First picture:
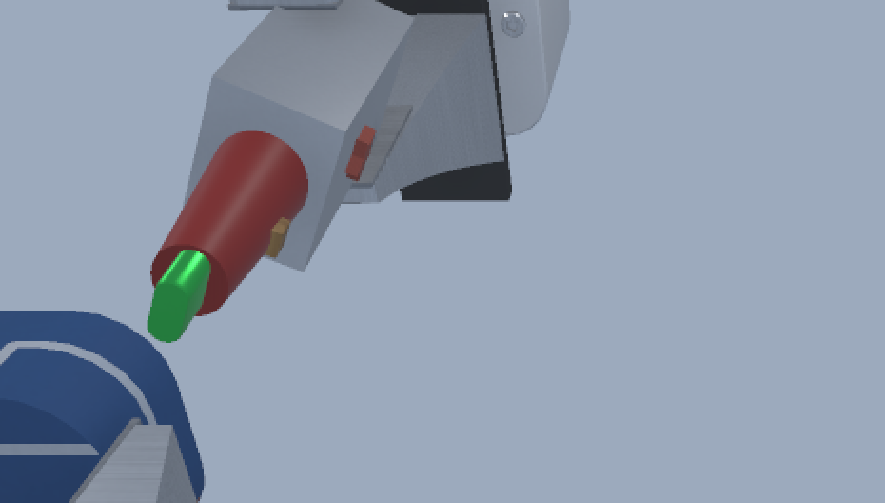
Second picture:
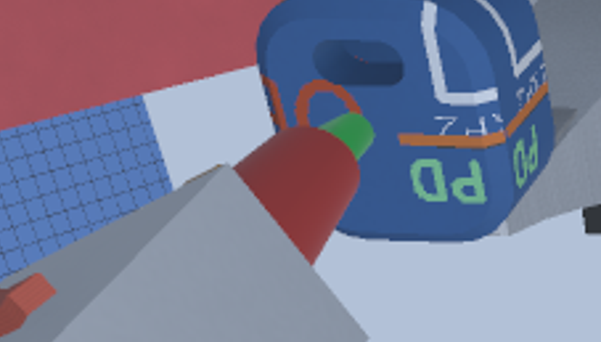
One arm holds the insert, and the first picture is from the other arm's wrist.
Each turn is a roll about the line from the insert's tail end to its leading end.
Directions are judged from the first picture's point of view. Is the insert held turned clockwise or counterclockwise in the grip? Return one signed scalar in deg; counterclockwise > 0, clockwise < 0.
-26
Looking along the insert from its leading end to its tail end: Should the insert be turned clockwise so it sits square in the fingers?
no
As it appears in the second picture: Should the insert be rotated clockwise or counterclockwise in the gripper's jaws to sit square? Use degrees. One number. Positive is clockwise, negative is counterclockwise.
+26
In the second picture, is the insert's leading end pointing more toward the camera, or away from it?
away
